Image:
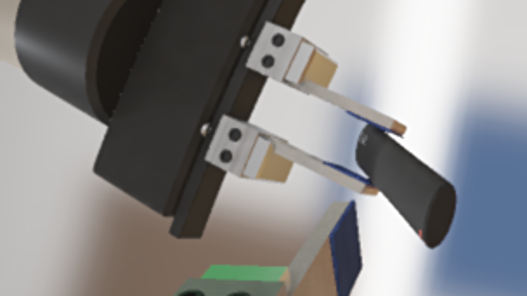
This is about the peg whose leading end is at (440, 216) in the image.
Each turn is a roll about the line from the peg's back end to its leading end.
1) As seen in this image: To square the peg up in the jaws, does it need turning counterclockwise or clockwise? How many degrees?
clockwise, 11 deg
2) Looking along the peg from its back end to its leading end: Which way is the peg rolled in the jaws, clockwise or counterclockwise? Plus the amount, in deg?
clockwise, 11 deg
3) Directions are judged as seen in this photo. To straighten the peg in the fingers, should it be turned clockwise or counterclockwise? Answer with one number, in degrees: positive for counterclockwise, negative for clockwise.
-11
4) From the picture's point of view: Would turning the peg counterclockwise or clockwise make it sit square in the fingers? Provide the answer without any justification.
clockwise
